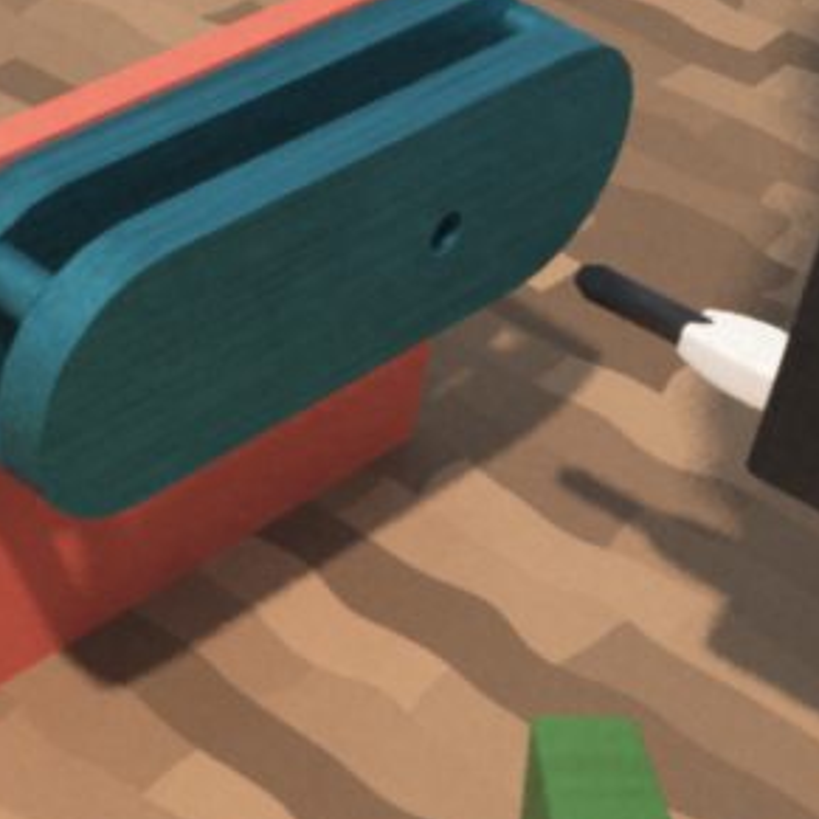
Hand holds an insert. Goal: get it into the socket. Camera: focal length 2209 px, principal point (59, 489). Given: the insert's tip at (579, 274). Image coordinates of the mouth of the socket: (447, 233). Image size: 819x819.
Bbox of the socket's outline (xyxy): [432, 212, 462, 253]
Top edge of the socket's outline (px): (460, 212)
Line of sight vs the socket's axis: 63 degrees
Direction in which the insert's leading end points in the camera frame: [-0.74, -0.48, 0.47]
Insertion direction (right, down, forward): [-0.67, -0.52, 0.53]
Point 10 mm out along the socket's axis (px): (528, 281)
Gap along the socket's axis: 8.0 mm
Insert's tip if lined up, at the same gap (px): (512, 272)
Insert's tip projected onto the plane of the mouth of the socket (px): (517, 237)

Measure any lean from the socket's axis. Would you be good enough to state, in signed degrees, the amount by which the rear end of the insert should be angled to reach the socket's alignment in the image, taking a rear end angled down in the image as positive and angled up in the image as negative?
+4°

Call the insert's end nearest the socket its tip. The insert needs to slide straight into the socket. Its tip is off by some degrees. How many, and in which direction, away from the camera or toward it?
5 degrees, toward the camera.

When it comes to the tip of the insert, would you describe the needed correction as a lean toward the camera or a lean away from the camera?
Away

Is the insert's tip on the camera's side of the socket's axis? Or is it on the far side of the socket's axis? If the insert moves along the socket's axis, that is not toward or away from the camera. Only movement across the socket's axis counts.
Far side

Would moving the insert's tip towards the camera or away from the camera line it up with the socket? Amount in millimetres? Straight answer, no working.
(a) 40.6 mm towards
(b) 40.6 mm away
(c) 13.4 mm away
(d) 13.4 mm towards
d
